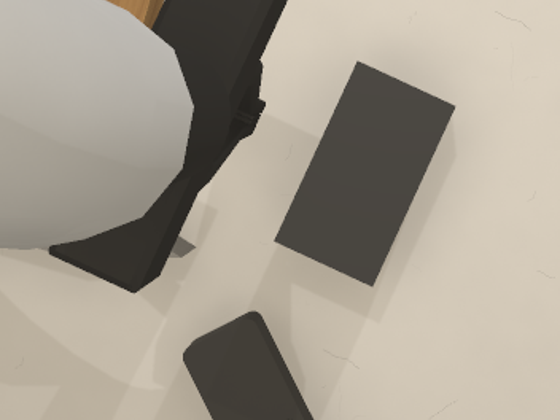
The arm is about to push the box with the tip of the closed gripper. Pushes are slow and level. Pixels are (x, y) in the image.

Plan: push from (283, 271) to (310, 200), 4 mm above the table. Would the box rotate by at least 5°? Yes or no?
Yes

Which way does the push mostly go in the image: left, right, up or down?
up
